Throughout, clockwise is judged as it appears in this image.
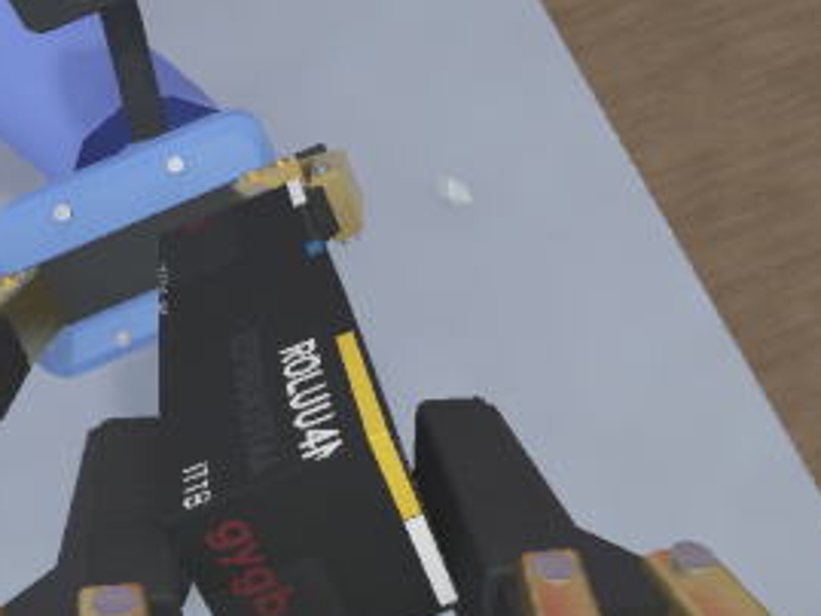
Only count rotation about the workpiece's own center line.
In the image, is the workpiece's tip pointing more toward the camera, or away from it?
away
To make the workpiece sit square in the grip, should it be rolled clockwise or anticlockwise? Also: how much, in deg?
clockwise, 22°
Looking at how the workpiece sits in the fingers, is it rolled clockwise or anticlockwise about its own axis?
anticlockwise
